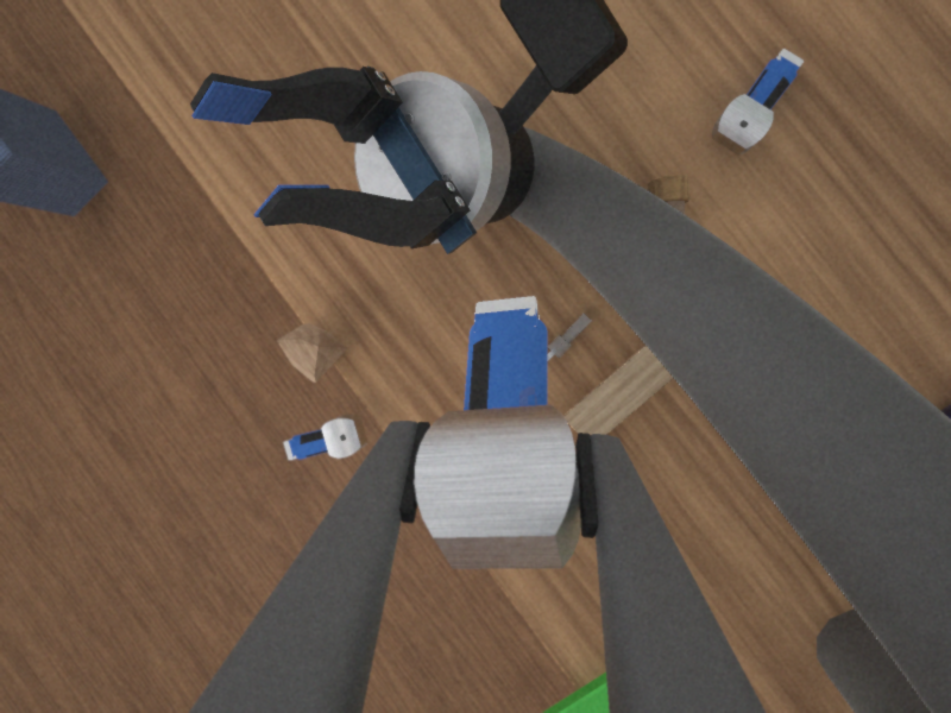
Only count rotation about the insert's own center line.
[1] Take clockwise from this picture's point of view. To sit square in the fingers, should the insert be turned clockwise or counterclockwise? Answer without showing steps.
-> Clockwise
